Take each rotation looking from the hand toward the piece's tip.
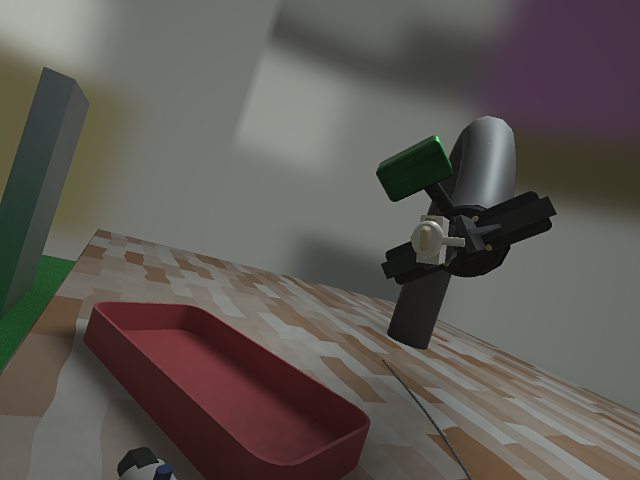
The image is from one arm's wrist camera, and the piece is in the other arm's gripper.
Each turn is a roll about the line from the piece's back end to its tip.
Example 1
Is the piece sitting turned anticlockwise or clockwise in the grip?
anticlockwise
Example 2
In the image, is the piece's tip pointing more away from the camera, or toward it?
toward
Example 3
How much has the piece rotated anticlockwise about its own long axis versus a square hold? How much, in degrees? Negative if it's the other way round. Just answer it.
+29
